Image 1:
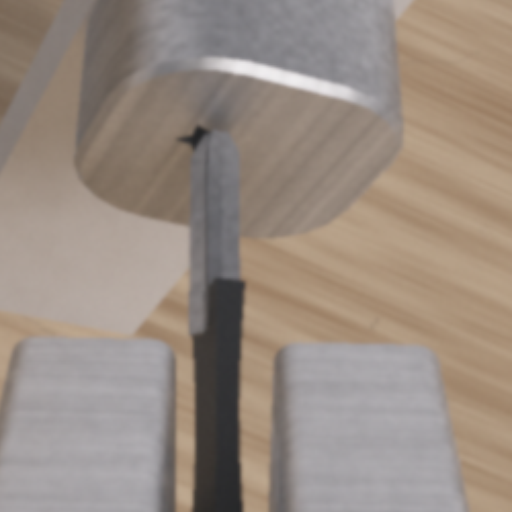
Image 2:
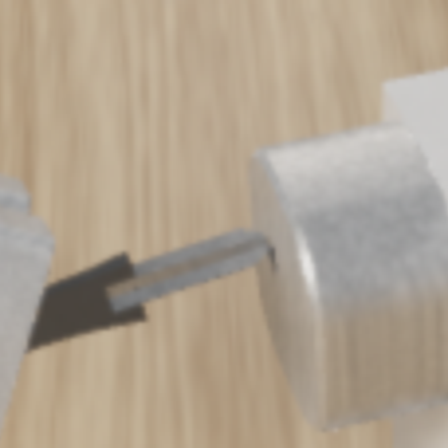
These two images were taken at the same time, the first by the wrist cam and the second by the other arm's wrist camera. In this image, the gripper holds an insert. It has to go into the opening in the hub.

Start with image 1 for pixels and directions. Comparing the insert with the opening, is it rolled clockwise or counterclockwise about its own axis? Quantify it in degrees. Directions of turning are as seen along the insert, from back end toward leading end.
Counterclockwise, 5.5°
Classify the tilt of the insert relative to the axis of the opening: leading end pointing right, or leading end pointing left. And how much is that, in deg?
Left, 1.0°
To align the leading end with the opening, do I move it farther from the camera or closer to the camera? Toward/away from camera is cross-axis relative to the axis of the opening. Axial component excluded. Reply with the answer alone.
Farther
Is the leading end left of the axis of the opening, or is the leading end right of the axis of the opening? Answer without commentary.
Right
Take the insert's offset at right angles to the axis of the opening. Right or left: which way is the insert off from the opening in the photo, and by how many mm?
Right, 1 mm
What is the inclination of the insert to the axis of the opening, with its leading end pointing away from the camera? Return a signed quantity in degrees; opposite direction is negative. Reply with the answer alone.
-6.4
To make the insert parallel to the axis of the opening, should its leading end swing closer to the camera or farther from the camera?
Farther
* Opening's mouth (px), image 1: (204, 140)
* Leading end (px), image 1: (217, 134)
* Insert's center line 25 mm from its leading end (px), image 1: (216, 462)
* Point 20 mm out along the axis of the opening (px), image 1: (197, 381)
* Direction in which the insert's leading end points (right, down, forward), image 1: [0.01, -0.85, 0.53]
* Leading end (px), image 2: (266, 242)
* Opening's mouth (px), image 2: (271, 255)
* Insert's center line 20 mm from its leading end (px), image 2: (67, 309)
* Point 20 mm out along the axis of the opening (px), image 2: (68, 298)
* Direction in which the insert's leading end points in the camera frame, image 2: [0.93, -0.33, 0.14]
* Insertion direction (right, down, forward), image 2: [0.96, -0.23, 0.18]
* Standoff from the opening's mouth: 1 mm
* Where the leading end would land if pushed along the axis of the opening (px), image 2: (271, 241)
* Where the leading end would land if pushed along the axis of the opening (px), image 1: (217, 129)
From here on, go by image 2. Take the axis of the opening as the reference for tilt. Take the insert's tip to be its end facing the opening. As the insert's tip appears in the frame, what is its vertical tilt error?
Tip tilted up
